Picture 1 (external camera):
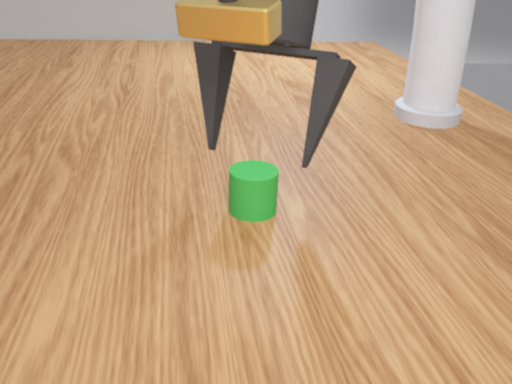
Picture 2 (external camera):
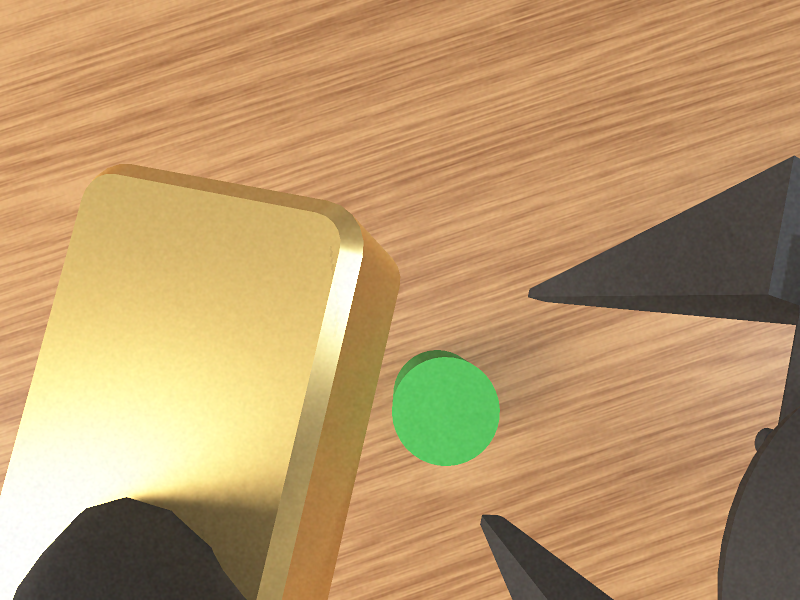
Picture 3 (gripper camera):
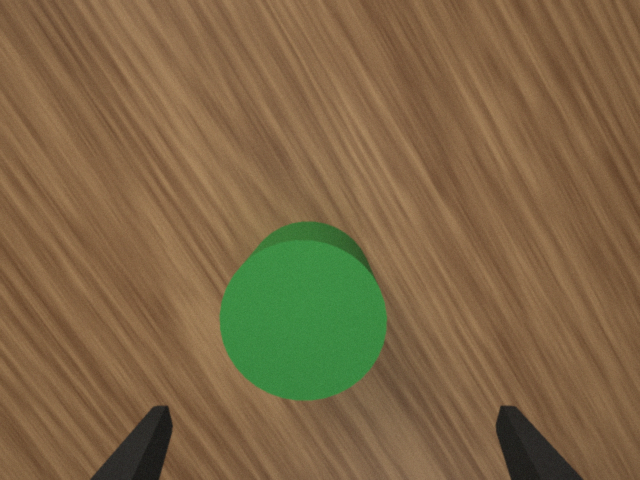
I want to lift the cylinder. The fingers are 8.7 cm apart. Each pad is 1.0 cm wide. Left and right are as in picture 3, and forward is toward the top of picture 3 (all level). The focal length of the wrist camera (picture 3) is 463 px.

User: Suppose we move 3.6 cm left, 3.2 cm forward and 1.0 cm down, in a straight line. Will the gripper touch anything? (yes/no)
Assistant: yes

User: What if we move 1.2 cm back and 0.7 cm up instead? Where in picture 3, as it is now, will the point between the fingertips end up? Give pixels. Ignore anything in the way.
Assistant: (333, 473)
